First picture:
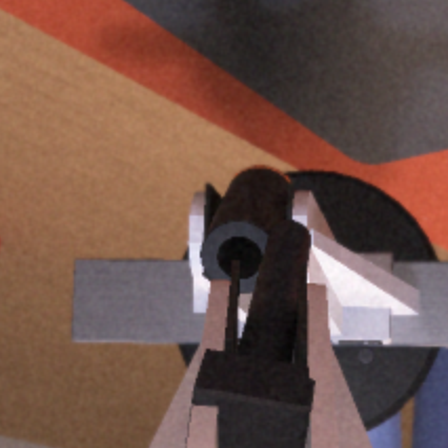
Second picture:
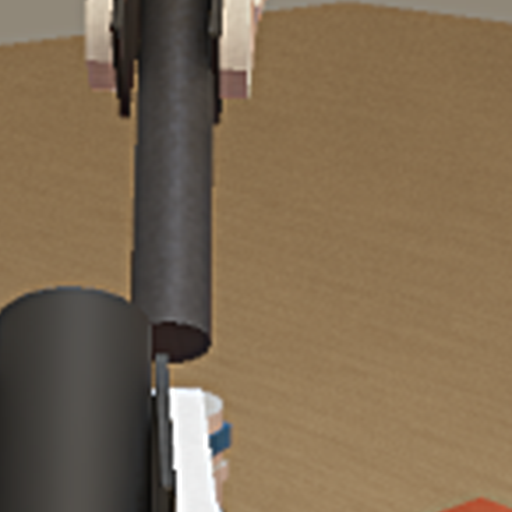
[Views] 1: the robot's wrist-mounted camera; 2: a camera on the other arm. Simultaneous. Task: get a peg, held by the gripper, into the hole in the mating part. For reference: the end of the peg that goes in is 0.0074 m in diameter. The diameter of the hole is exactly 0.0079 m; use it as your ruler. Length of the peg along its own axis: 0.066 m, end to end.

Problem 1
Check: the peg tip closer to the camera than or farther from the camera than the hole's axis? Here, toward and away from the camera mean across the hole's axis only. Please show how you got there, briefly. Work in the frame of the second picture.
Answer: The second picture: tip at x=170, y=343, hole at x=72, y=325
The first picture: tip at x=289, y=240, hole at x=239, y=258
Let g be the gap along the axis, d the offset away from the second picture's camera, and s the offset to the right in the second picture
s ≈ 8.5 mm
In the second picture it looks -1.3 mm out along the axis: 0.86 g - 0.51 d + 0.02 s = -1.3
In the first picture it looks -5.6 mm out along the axis: 0.4 g - 0.86 d - 0.31 s = -5.6
Solving: g = 0.5 mm, d = 3.7 mm
=> Farther
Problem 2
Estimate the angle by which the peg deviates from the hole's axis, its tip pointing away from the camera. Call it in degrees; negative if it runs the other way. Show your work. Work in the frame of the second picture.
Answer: Tip at x=170, y=343
30 mm back along its center line: x=175, y=75
If it were straight, that would be at x=168, y=74
The difference has a component of 1.0 px farther from the camera
At about 6.5 px/mm, that's 1.0 / 6.5 = 0.2 mm
Its rear end leans asin(0.2 / 30) = 0° that way
=> 0
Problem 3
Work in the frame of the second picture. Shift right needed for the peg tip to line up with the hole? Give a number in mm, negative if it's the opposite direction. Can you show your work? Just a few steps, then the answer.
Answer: Tip at x=170, y=343, hole at x=72, y=325
Gap along the axis ≈ 0.5 mm
Pushed straight in, it lands at x=170, y=347
Its miss has a component of 97.7 px right
Scale that way ≈ 11.43 px/mm
Offset = 97.7 / 11.43 = 8.5 mm
=> -8.5
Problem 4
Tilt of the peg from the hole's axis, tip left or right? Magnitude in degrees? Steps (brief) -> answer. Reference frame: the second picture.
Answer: Tip at x=170, y=343
30 mm back along its center line: x=175, y=75
If it were straight, that would be at x=168, y=74
The difference has a component of 6.6 px right
At about 10.36 px/mm, that's 6.6 / 10.36 = 0.6 mm
Its rear end leans asin(0.6 / 30) = 1° that way, so its tip points left
=> Left, 1 degree
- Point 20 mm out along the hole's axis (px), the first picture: x=221, y=307
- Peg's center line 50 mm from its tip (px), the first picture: x=258, y=384
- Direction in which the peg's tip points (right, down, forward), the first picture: [0.06, -0.40, 0.91]
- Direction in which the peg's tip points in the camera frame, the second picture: [-0.03, 0.86, -0.50]
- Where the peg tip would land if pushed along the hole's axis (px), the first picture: x=290, y=239
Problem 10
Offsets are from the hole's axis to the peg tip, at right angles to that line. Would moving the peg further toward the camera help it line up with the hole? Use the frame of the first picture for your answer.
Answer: No
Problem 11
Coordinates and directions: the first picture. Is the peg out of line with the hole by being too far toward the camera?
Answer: Yes
